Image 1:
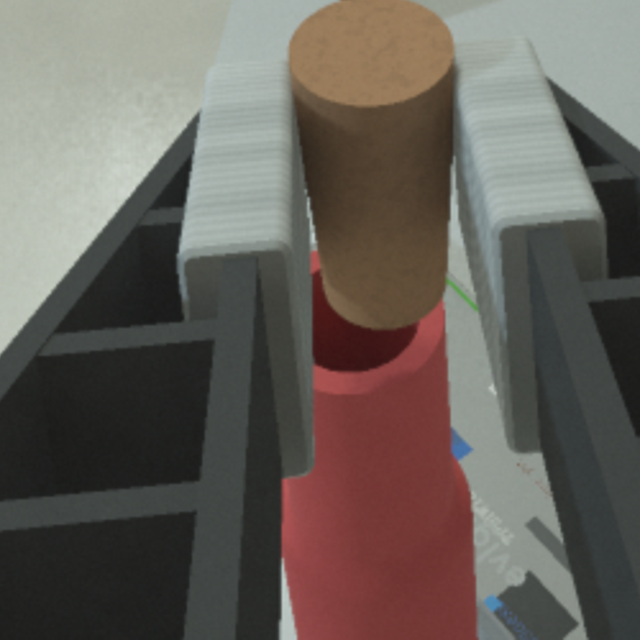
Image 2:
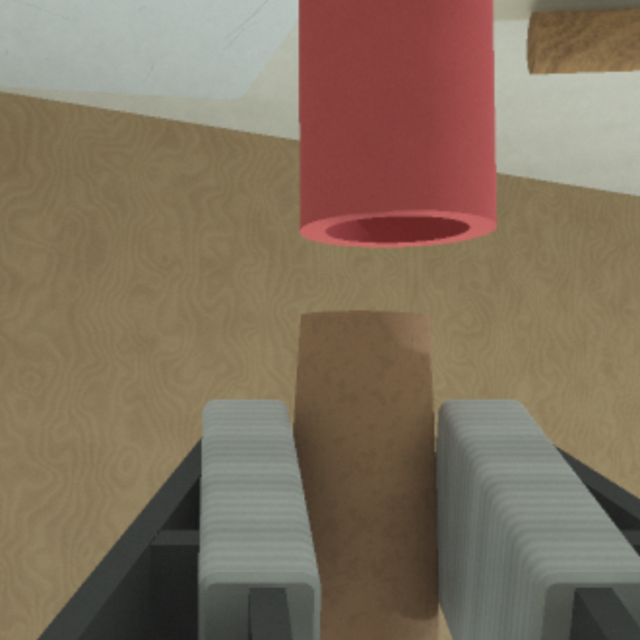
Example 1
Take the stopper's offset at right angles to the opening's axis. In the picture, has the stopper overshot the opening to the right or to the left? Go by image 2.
It has overshot to the left.
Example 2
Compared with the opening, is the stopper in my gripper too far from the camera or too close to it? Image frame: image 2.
It's too close to the camera.
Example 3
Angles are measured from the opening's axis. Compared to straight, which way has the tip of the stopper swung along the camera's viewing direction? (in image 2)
Toward the camera
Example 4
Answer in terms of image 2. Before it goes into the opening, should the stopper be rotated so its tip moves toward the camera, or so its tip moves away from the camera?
It should be rotated so its tip moves away from the camera.
